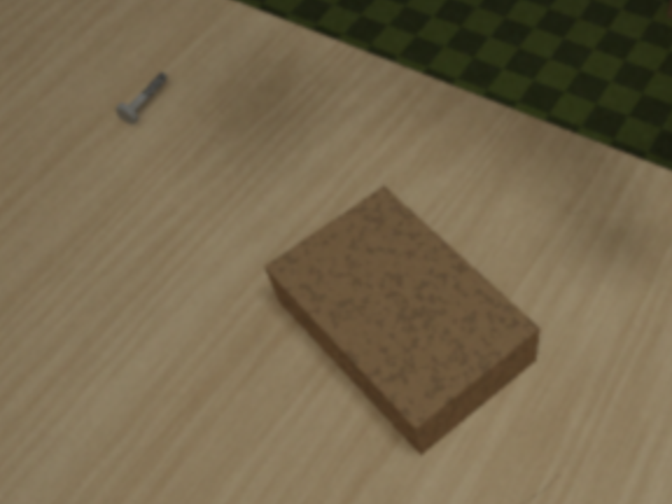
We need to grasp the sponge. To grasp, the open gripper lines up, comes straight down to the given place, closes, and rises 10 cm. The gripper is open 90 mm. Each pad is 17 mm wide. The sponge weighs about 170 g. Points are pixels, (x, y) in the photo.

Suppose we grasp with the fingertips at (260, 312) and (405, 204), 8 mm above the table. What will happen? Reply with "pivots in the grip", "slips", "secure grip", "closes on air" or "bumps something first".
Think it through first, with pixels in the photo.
Way in: clear.
The fingers overlap it by 22 mm from their tips.
Width at the pads: 68 mm
Once gripped, the pads press on it head-on.
Weight: about 170 g
Center of mass: (401, 314), 50 mm horizontally from the middle of where it's gripped
The pads can hold that.
Answer: secure grip
